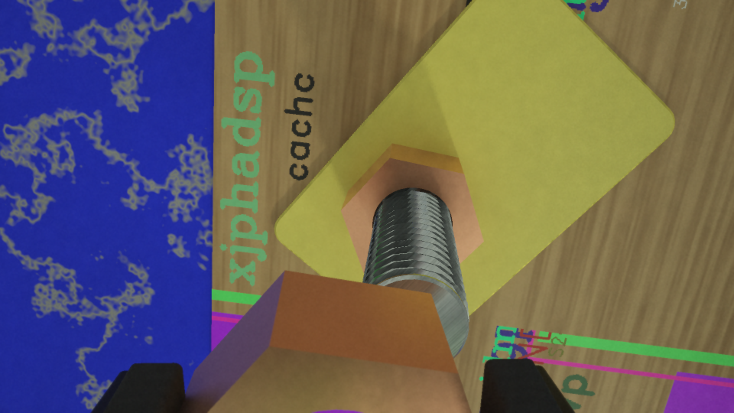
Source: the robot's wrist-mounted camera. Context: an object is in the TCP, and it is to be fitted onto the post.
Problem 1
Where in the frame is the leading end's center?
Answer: (335, 388)
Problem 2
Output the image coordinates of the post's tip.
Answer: (412, 327)
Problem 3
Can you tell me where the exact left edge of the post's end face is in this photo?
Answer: (359, 321)
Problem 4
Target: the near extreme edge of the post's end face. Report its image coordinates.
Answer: (418, 279)
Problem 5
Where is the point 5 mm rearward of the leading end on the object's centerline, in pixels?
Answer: (335, 409)
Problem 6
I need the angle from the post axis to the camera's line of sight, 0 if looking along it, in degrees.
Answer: 31 deg
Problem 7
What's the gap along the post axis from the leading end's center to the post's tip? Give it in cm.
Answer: 2.6 cm
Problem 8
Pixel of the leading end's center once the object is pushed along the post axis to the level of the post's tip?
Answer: (352, 308)
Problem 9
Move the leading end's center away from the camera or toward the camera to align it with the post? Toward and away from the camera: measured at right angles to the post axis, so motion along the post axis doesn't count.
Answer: Away
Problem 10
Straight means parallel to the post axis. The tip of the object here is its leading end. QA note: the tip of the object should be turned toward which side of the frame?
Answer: Right
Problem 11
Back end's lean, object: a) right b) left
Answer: a
